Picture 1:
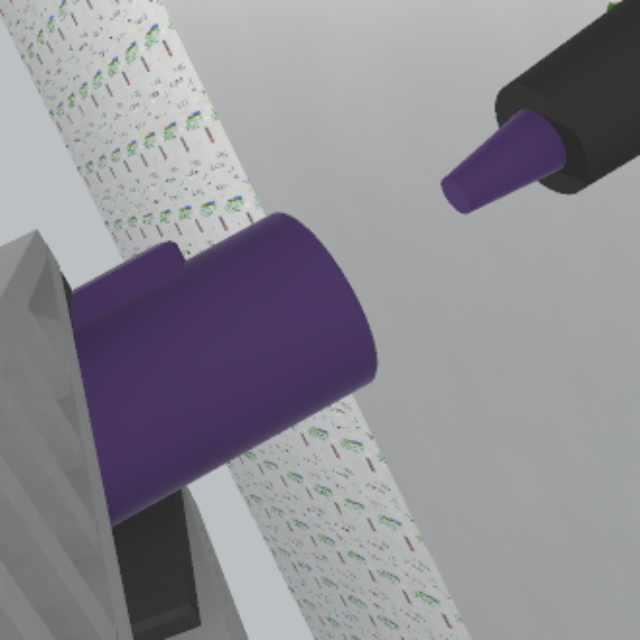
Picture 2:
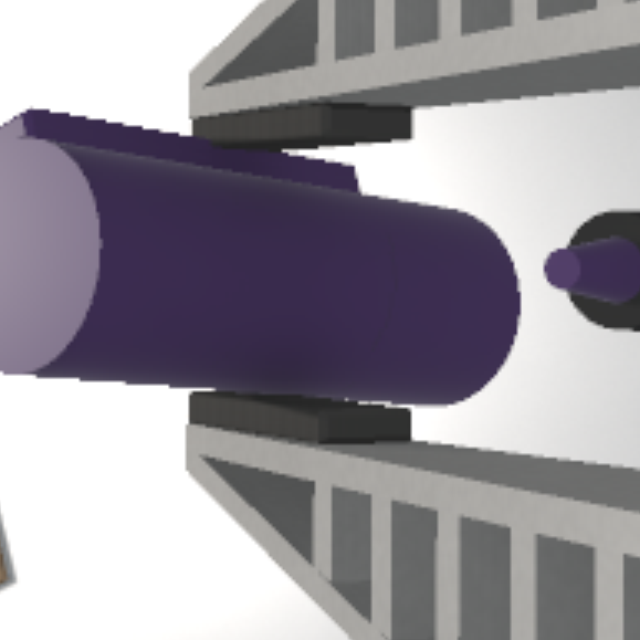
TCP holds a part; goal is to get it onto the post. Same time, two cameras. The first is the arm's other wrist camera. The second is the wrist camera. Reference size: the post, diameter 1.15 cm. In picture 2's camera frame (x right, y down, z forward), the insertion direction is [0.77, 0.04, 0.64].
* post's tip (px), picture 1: (455, 196)
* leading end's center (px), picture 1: (322, 296)
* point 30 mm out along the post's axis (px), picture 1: (146, 401)
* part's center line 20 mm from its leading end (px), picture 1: (115, 411)
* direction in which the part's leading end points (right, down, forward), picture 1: [0.88, -0.48, 0.04]
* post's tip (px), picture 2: (562, 269)
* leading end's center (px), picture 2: (437, 307)
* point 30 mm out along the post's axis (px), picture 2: (338, 264)
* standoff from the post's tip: 12.1 mm
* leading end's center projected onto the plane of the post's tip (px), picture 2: (521, 306)
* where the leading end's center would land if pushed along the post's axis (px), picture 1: (440, 218)

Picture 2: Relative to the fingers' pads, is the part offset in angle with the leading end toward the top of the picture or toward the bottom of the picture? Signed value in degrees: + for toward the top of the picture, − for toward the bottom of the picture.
-4

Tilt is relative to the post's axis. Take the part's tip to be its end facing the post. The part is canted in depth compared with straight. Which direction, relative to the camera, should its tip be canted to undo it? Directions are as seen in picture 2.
Away from the camera

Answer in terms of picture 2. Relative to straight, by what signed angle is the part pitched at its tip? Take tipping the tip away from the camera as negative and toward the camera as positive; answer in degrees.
+2°

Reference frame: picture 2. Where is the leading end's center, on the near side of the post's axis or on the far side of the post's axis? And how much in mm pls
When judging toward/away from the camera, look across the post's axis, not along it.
far side, 3.9 mm

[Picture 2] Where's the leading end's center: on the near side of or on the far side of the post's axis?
far side

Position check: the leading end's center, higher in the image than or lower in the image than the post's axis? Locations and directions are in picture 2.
lower

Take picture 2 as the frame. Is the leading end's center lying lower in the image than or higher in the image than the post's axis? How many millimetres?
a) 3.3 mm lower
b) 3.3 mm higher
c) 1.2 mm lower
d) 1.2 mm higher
a

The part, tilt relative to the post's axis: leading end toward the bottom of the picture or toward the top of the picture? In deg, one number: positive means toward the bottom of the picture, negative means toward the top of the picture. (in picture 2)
+4

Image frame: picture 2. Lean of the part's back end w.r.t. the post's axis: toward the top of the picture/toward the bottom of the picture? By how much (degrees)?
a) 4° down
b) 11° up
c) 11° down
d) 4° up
d

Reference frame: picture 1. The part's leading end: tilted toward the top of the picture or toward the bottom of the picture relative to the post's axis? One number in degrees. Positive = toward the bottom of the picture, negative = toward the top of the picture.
+5

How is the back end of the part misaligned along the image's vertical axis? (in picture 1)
Tilted up
